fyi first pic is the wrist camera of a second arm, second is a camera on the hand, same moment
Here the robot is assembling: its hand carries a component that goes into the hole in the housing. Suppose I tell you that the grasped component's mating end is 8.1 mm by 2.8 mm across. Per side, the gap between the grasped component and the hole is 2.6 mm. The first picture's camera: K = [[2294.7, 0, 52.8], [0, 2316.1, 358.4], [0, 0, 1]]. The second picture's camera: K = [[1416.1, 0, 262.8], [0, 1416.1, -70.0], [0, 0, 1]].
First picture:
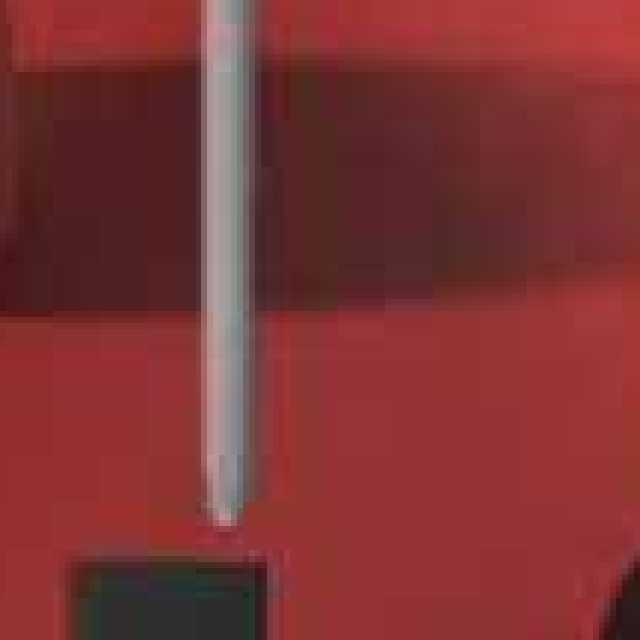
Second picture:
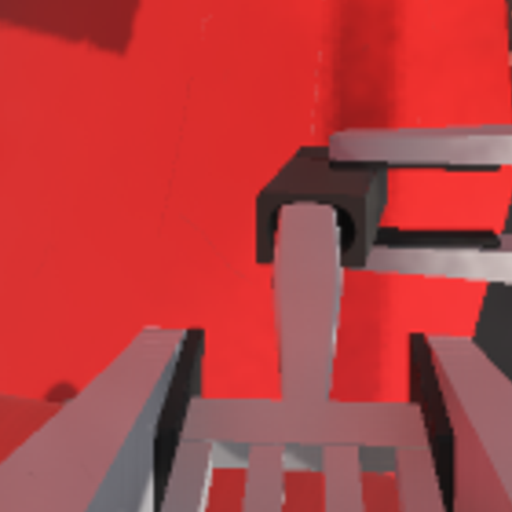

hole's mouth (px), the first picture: (167, 561)
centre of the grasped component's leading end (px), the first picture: (227, 522)
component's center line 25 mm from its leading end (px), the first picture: (227, 82)
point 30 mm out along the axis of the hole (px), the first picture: (170, 43)
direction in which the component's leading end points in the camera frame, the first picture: [0.00, 1.00, 0.02]
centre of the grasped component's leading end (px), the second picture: (307, 209)
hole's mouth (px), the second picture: (310, 230)
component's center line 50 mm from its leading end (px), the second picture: (306, 294)
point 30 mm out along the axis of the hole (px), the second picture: (283, 276)
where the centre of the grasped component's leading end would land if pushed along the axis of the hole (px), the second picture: (309, 206)
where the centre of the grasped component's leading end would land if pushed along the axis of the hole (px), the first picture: (227, 562)
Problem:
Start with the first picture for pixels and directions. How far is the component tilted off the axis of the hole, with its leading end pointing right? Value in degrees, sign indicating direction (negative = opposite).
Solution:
0
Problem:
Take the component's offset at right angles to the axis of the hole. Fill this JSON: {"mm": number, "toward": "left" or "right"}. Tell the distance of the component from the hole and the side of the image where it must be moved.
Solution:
{"mm": 3.5, "toward": "left"}
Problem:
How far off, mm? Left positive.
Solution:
-3.5 mm
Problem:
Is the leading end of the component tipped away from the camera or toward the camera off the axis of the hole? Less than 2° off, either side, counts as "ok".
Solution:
away
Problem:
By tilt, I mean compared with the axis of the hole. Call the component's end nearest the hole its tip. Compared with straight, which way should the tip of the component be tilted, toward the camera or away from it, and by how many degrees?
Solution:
Toward the camera, 6°
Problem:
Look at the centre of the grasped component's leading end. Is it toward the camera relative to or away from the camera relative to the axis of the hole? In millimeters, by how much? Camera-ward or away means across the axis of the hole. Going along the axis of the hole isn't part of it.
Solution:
away, 0.2 mm
